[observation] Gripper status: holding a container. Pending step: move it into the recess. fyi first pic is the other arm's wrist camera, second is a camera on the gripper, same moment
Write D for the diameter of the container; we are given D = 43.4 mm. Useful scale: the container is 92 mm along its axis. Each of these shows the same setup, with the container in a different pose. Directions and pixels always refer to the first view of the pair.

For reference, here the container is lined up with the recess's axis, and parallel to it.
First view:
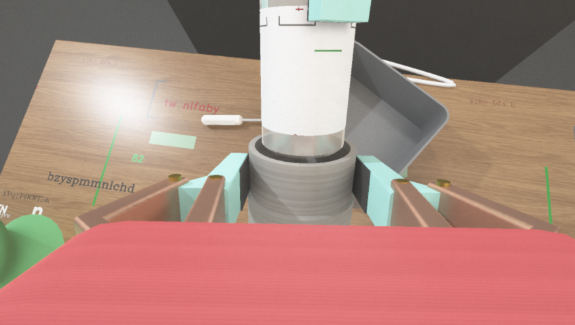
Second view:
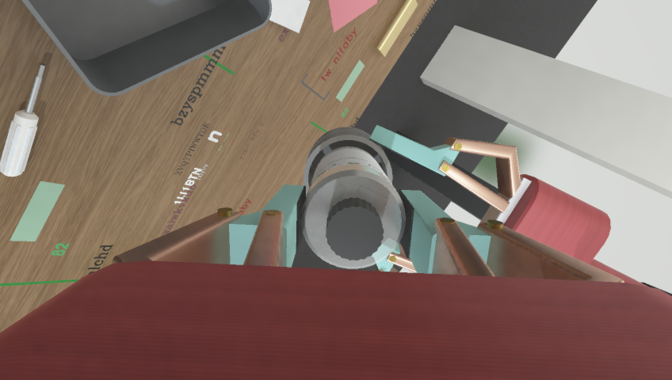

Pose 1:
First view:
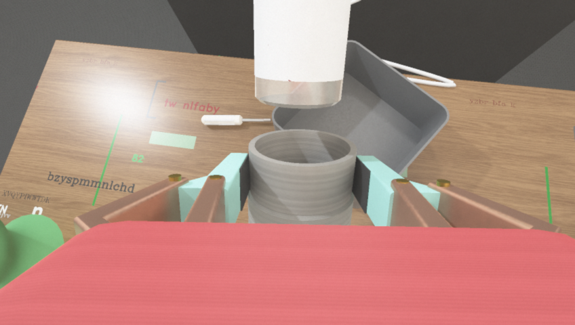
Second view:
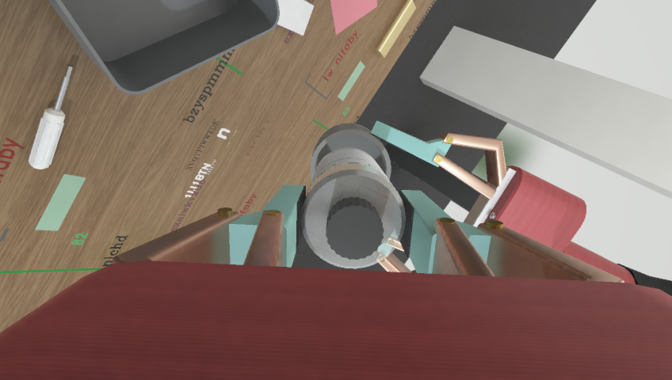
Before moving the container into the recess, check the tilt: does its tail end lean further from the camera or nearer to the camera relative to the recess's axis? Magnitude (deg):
0°
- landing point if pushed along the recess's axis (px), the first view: (296, 143)
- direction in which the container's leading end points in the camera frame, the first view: [-0.03, 0.93, 0.38]

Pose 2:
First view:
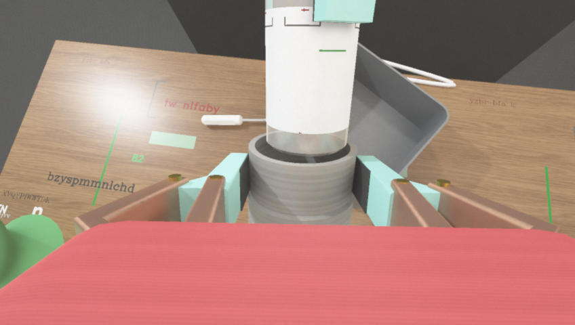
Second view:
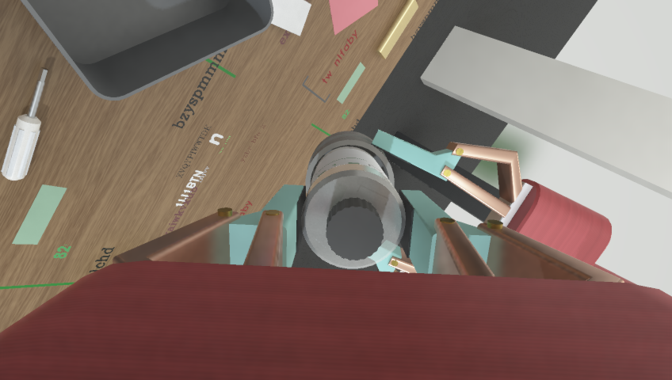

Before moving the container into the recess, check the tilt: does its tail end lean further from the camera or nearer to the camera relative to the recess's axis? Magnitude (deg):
0°
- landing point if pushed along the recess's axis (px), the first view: (306, 143)
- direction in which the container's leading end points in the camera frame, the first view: [-0.02, 0.92, 0.38]
